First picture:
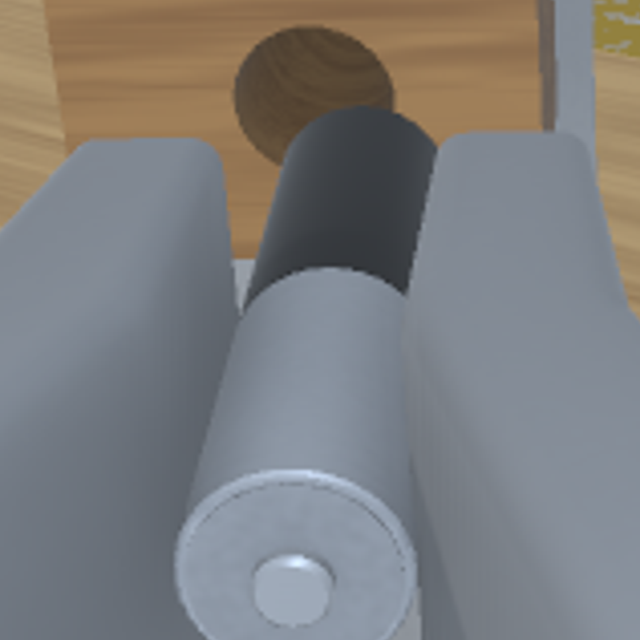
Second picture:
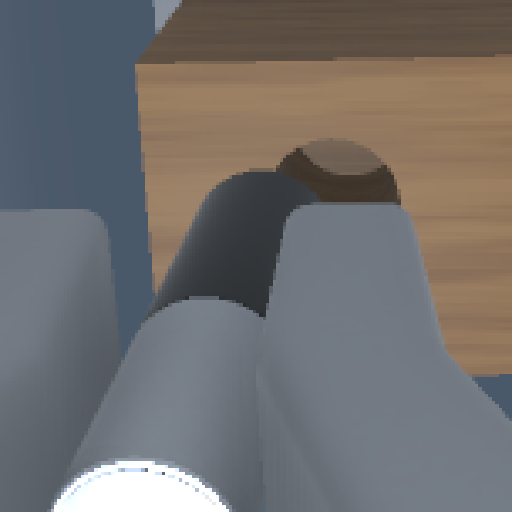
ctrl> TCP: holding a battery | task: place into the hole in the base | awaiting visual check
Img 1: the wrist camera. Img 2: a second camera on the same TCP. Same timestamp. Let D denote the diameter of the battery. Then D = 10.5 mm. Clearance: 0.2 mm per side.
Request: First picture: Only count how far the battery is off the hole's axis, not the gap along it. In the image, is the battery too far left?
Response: No
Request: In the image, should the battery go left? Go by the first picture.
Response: Yes
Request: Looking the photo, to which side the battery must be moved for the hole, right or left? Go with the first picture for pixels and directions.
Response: Left
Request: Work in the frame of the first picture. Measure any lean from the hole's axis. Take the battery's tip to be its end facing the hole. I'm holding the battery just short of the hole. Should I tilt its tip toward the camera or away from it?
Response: Toward the camera.
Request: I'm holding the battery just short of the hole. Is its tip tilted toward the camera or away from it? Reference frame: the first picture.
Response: Away from the camera.
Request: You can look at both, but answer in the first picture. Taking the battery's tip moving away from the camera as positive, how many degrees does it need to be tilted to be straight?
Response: -3°
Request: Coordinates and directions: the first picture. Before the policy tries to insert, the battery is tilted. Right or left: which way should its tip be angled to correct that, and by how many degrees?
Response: Right, 2 degrees
